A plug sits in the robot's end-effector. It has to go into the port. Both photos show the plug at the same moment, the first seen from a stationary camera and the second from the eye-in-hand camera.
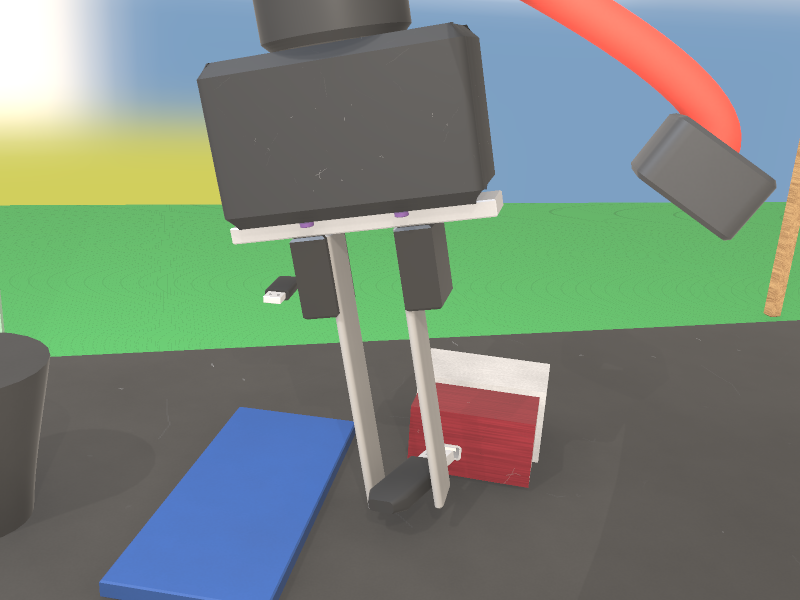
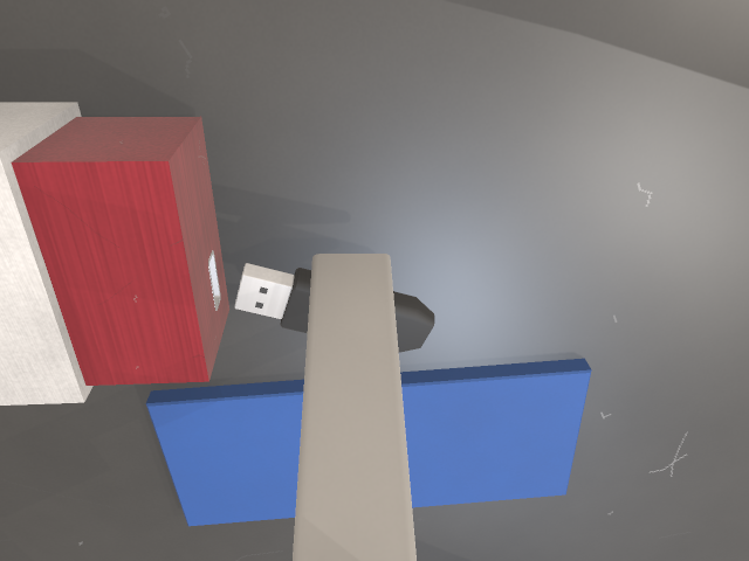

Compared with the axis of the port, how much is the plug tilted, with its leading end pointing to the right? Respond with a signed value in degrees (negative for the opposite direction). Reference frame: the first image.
17.4
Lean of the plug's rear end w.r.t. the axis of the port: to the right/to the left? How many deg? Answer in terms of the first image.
17.4° left
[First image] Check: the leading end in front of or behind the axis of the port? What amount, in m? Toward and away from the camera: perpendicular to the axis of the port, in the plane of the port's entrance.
0.002 m in front
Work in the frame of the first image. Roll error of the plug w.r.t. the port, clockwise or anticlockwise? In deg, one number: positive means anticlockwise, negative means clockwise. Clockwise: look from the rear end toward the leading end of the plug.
12.1
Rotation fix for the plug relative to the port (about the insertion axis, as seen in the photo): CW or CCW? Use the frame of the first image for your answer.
CW
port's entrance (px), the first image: (444, 450)
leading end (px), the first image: (441, 453)
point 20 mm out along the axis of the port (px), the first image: (436, 474)
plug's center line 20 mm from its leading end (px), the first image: (418, 473)
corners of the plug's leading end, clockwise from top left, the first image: (428, 447), (453, 450), (454, 460), (429, 457)
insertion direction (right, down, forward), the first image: [0.22, -0.30, 0.93]
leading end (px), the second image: (239, 285)
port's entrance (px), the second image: (214, 281)
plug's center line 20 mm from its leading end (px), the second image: (319, 305)
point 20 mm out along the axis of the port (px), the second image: (297, 279)
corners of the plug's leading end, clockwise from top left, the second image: (245, 262), (237, 296), (233, 308), (242, 274)
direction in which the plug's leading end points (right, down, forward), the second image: [-0.95, -0.24, -0.21]
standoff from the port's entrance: 0.006 m
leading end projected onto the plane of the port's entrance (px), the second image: (213, 286)
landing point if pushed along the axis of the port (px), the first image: (443, 446)
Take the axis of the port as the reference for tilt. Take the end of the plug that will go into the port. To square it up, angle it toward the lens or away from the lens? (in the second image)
Away from the lens
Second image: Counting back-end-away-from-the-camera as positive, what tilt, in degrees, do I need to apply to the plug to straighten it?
-9.1 degrees
